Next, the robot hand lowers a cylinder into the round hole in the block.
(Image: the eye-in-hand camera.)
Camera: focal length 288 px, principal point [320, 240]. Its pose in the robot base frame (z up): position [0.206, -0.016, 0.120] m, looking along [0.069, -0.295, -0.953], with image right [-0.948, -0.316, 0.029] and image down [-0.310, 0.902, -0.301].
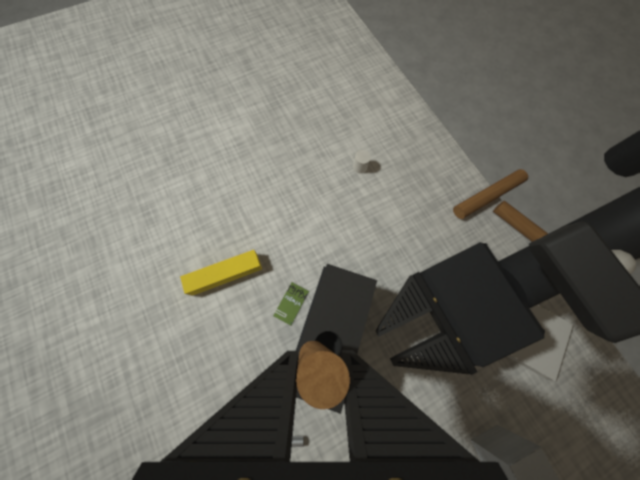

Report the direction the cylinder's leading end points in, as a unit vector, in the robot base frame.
[0.03, 0.01, -1.00]
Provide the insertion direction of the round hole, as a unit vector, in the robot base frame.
[0.00, 0.00, -1.00]
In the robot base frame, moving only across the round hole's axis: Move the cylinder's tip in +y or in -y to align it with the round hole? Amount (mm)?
-y, 7.6 mm
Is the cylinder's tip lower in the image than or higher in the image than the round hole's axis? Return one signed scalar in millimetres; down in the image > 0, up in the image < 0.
4.1
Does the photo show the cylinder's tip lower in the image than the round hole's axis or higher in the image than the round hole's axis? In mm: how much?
lower, 4.1 mm
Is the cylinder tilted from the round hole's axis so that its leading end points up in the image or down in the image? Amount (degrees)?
0 degrees
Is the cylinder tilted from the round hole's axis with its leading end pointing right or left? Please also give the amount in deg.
left, 2 degrees
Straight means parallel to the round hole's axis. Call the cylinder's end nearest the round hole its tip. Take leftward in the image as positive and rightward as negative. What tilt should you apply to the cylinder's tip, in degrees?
-2°
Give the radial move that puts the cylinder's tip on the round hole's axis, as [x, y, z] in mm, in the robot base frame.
[-10.0, -7.6, 0.0]
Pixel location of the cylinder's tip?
[312, 354]
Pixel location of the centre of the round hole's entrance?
[328, 346]
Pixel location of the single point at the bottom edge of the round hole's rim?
[328, 362]
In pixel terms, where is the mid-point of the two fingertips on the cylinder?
[320, 361]
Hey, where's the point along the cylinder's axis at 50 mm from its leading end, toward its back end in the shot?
[316, 363]
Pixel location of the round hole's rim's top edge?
[328, 330]
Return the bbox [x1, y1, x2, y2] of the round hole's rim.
[313, 330, 342, 362]
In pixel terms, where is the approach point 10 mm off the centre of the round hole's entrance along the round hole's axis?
[329, 346]
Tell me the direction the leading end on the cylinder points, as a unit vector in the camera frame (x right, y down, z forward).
[-0.06, 0.30, 0.95]
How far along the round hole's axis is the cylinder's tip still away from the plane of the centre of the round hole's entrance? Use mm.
Can't tell exactly from nearly end-on: probably 22 to 46 mm. A side view would help.
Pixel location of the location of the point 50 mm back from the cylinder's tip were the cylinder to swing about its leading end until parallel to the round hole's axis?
[313, 362]
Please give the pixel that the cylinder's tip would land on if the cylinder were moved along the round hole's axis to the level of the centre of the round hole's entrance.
[312, 352]
